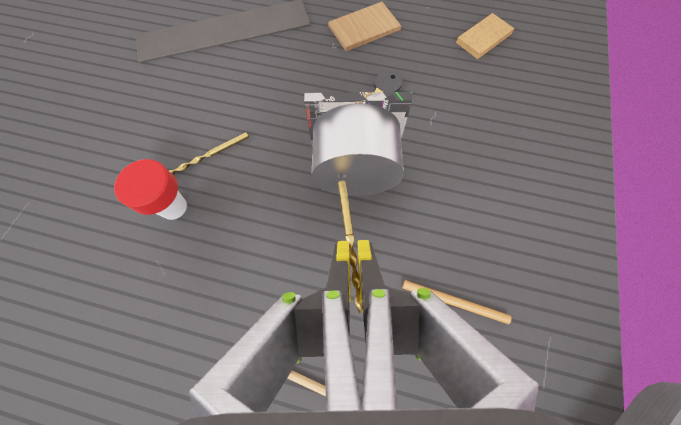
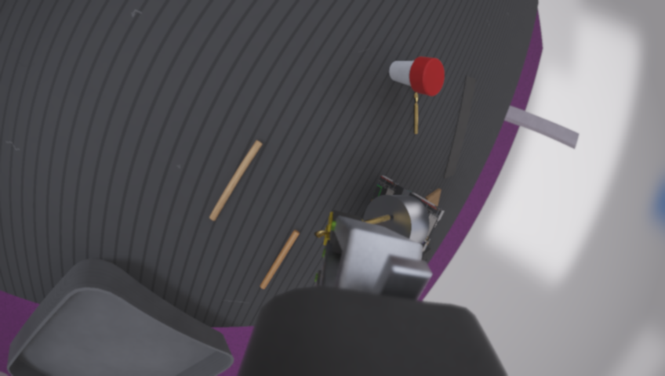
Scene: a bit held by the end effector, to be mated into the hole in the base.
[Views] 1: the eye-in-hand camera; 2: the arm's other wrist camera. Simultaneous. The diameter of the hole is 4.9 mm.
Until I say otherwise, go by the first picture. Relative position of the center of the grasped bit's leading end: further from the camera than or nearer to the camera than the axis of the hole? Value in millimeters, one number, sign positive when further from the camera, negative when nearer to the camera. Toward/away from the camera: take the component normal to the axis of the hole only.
0
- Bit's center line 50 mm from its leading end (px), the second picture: (338, 229)
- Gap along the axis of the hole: 3 mm
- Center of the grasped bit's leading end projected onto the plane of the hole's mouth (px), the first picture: (341, 176)
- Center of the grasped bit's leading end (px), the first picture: (341, 182)
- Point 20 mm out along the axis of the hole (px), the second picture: (375, 218)
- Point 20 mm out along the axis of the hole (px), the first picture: (341, 210)
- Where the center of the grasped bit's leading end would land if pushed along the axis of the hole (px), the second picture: (391, 217)

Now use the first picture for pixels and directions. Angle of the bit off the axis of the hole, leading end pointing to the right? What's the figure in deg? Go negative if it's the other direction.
-7

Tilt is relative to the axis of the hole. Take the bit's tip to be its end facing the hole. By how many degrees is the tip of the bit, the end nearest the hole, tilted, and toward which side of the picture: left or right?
7° to the left
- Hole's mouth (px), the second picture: (391, 217)
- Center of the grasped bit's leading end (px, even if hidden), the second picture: (388, 217)
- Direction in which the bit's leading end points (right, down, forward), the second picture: [0.79, -0.08, 0.60]
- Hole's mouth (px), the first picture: (341, 176)
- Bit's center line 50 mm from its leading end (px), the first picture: (355, 274)
